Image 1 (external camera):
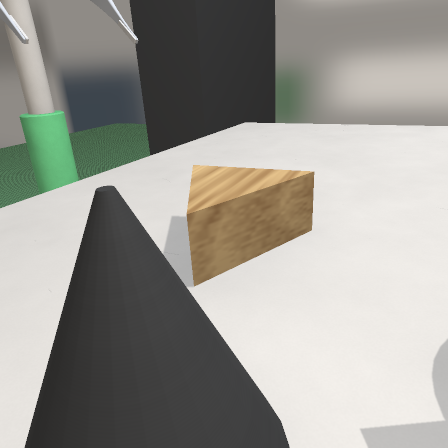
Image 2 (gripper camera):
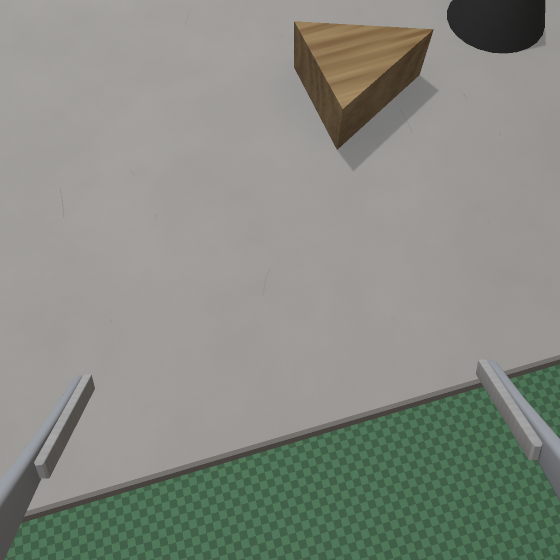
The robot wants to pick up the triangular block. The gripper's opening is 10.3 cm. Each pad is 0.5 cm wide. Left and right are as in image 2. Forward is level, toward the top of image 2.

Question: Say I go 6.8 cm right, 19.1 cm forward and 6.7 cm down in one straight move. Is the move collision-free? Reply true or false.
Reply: true
